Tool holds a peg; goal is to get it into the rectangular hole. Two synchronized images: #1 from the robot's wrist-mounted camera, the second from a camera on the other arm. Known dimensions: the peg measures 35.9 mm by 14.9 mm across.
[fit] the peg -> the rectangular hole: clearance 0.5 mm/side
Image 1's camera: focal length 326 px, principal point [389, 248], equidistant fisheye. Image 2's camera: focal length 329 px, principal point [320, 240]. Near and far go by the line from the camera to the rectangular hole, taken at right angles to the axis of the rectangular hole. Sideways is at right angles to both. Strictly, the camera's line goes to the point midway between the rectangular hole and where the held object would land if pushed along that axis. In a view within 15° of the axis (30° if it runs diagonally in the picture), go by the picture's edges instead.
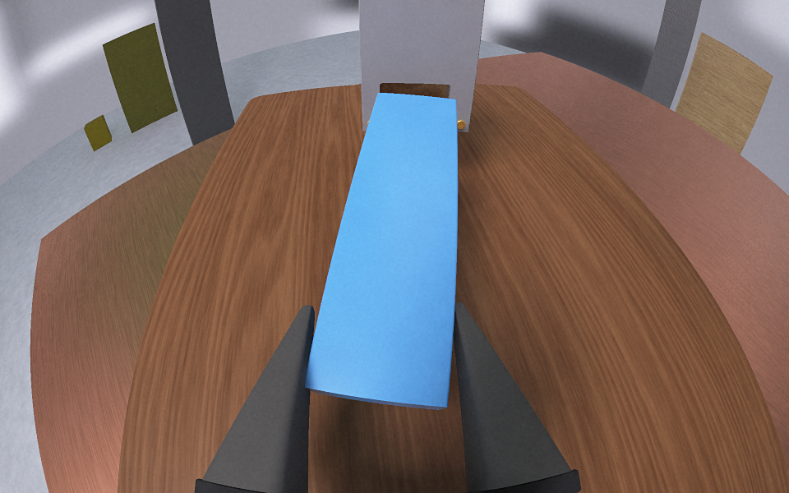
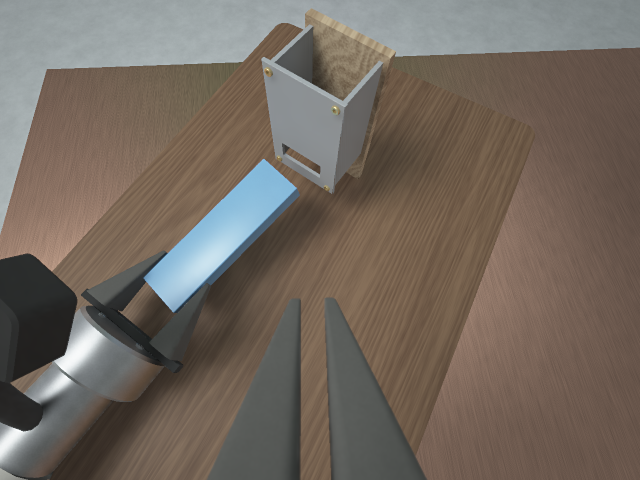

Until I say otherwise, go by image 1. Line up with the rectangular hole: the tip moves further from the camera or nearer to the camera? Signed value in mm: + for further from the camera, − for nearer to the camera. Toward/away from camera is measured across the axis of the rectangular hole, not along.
2.9

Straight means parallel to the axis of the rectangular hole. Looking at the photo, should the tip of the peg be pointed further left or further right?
It should be pointed further left.

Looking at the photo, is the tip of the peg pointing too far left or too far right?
It's pointing too far right.

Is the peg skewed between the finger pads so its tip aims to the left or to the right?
right

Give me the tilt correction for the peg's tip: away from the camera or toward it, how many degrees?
Away from the camera, 9°

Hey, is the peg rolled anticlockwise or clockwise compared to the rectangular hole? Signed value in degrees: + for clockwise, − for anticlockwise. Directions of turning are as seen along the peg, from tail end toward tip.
0

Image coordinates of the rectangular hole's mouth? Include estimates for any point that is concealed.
[414, 97]

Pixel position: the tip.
[416, 108]

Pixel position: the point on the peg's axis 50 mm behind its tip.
[405, 186]

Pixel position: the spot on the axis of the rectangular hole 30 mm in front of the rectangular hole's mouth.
[421, 120]

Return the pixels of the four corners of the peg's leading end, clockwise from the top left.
[377, 92], [456, 99], [452, 124], [378, 118]

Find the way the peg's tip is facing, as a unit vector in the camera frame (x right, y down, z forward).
[0.13, -0.85, 0.51]

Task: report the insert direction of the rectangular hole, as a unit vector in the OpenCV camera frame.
[-0.03, -0.73, 0.68]

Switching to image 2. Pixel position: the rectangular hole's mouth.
[301, 160]

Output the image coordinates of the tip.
[282, 177]

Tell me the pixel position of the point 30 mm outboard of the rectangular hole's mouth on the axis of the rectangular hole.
[277, 187]

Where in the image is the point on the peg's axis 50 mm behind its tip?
[235, 223]

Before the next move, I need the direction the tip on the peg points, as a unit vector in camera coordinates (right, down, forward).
[0.69, -0.72, 0.09]

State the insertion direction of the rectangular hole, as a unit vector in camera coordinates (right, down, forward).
[0.57, -0.75, 0.32]

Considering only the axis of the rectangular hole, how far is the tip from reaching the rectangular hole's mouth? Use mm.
22.1 mm

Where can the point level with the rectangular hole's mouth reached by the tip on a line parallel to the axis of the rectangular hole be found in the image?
[299, 157]

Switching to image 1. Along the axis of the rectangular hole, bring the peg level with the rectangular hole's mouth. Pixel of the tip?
[411, 92]

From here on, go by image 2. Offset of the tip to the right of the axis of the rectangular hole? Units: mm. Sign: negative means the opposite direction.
-2.5
